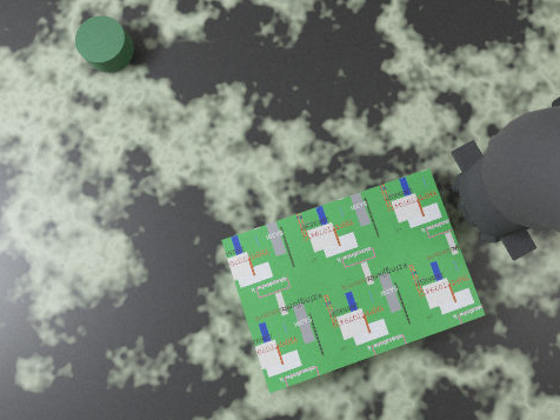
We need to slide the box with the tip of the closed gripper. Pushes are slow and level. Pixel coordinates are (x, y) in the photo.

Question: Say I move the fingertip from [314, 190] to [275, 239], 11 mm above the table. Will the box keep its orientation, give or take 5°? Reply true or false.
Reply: false
